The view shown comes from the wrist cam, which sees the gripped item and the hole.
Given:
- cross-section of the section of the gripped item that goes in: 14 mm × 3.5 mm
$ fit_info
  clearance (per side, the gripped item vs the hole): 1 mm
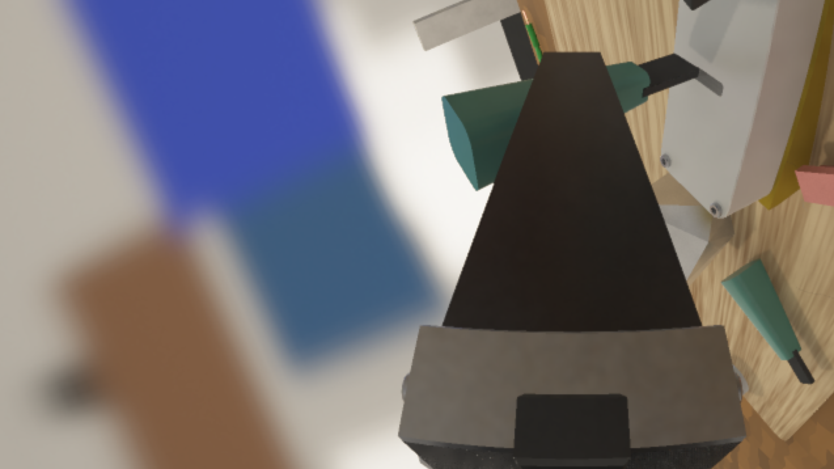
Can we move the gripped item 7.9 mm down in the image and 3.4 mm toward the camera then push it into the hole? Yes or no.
No. Tilt the gripped item's rear end 3° up in the image and 3° away from the camera, pivoting on its tip. Then make that move, and guide it straight in.
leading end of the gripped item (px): [686, 64]
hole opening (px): [708, 81]
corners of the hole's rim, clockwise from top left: [695, 65], [723, 84], [721, 98], [693, 77]
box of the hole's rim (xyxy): [693, 65, 723, 98]
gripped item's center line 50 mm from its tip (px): [568, 105]
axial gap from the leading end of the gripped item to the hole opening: 5.0 mm
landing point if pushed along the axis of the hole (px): [696, 61]
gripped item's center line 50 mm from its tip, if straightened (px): [562, 98]
